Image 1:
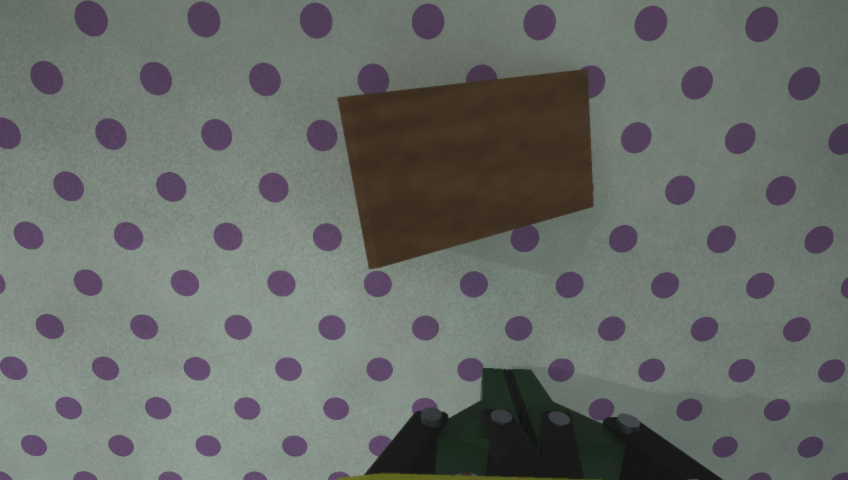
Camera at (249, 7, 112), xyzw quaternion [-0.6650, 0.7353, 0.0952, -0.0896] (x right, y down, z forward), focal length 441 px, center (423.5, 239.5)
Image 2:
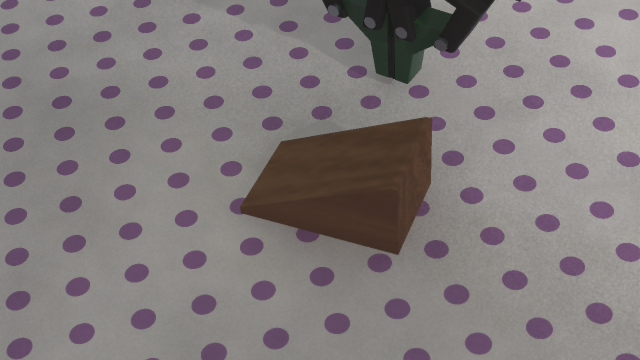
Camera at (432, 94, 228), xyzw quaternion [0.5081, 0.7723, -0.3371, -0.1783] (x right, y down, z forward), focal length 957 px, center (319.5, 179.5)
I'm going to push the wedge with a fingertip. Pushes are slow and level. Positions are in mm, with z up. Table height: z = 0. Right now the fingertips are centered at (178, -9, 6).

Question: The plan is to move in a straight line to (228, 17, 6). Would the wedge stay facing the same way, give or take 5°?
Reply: No.

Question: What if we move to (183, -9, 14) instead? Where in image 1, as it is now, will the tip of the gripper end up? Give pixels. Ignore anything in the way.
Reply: (510, 383)

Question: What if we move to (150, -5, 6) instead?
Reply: (497, 469)
